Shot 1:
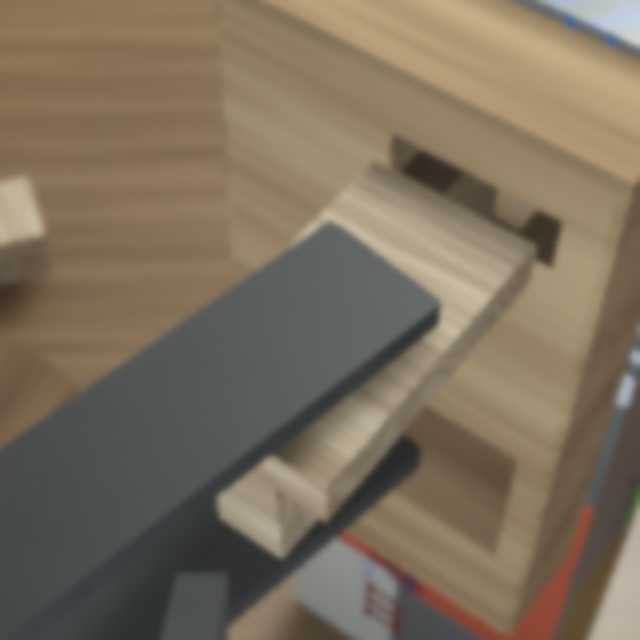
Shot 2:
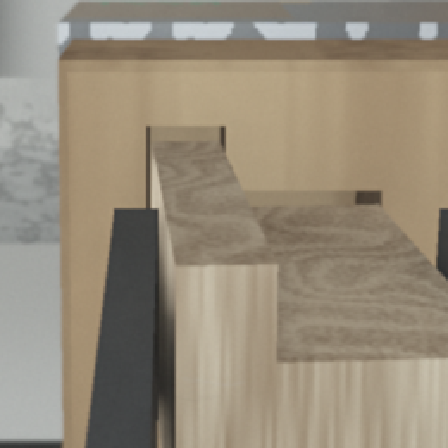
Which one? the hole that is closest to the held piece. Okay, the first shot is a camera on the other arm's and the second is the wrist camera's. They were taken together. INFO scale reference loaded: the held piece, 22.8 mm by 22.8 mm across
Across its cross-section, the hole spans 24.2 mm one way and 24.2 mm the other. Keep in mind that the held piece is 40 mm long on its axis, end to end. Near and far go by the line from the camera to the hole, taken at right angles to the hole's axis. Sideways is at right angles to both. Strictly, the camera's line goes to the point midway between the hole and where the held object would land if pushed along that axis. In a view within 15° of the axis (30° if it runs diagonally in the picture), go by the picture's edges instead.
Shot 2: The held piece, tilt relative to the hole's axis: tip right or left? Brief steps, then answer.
Tip at [265, 251]
30 mm back along its center line: [318, 368]
If it were straight, that would be at [295, 369]
The difference has a component of 22.8 px right
At about 13.29 px/mm, that's 22.8 / 13.29 = 1.7 mm
Its back end leans asin(1.7 / 30) = 3° that way, so its tip points left
Answer: Left
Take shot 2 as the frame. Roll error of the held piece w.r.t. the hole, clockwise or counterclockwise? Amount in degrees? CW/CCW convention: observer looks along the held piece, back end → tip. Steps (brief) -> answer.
Across its tip, its midline runs from [151, 253] to [378, 249]
Matched to the hole, that would run from [151, 253] to [378, 249]
So it's rolled about 0°
Answer: 0°
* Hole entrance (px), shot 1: [464, 247]
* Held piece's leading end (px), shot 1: [447, 264]
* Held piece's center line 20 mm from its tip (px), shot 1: [352, 370]
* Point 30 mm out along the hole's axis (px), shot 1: [320, 397]
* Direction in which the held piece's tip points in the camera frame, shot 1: [0.60, -0.67, 0.44]
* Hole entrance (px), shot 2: [263, 241]
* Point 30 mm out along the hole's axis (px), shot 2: [291, 350]
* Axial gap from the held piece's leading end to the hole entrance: 3.9 mm
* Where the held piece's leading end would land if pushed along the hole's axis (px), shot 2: [262, 240]
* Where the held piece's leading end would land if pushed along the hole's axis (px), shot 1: [465, 246]
